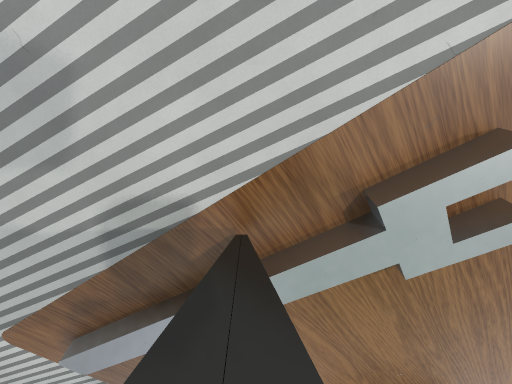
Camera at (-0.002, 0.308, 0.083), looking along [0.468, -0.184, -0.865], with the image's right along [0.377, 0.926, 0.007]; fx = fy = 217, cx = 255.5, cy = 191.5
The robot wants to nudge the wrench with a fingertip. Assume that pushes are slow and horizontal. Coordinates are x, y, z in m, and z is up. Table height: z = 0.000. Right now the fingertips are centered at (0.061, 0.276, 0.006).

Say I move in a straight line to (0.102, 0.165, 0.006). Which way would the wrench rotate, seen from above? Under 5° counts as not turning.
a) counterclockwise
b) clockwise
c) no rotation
c
